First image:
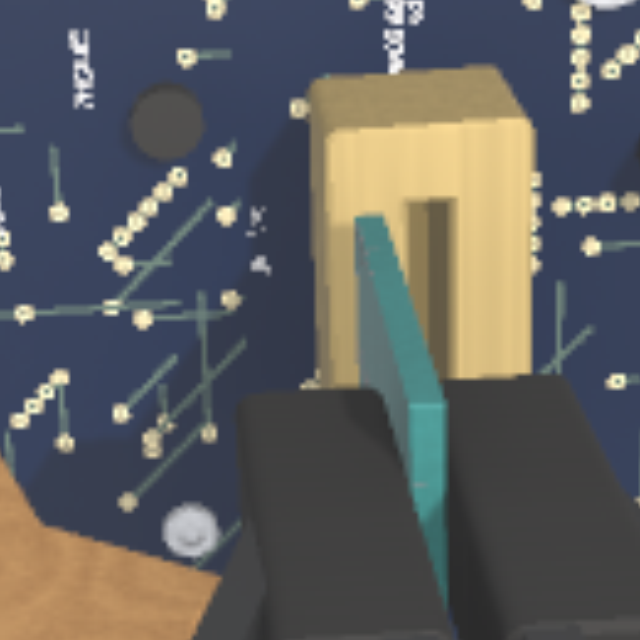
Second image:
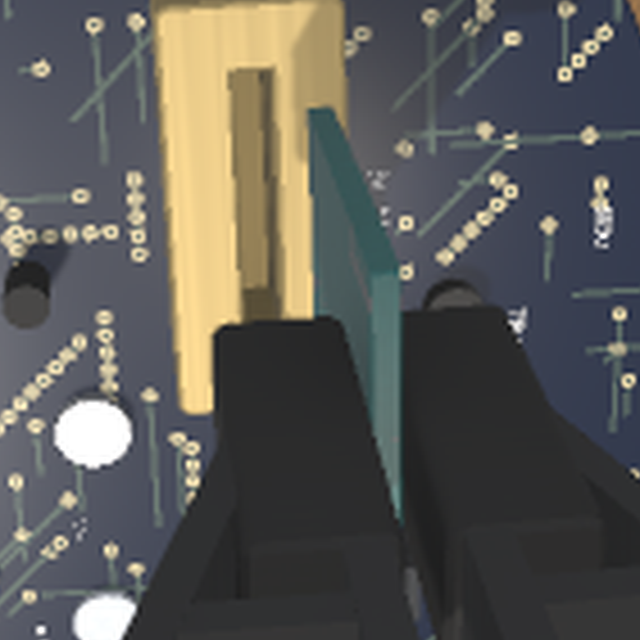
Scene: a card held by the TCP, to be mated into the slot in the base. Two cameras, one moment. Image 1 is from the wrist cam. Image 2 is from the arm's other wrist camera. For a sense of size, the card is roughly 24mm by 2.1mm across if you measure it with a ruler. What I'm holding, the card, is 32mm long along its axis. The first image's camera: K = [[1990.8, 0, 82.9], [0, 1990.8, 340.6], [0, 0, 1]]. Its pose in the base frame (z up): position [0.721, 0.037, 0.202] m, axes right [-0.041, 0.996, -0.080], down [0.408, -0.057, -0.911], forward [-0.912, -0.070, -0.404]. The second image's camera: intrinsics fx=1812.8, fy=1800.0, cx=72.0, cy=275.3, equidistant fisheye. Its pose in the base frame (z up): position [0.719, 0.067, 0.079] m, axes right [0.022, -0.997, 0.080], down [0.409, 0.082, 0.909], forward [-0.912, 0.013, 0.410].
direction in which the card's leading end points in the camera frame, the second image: [-0.01, -0.42, 0.91]
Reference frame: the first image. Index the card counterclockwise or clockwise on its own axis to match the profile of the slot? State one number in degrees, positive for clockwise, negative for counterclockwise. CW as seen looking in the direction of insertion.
0
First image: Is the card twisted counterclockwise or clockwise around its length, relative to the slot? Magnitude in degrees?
0 degrees
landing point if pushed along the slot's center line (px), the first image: (366, 345)
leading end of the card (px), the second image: (323, 244)
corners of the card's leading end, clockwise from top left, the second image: (306, 107), (332, 105), (338, 372), (314, 374)
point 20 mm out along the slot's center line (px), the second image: (283, 319)
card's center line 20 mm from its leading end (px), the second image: (360, 354)
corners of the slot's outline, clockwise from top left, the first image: (408, 205), (451, 202), (452, 500), (413, 502)
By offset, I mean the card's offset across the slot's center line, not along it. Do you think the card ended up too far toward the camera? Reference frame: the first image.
Yes
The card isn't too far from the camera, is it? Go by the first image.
No, it isn't.
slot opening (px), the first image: (431, 357)
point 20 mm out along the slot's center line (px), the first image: (474, 480)
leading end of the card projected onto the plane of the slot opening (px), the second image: (318, 227)
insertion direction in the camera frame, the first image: [0.01, -0.41, 0.91]
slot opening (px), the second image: (259, 215)
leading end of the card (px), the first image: (372, 364)
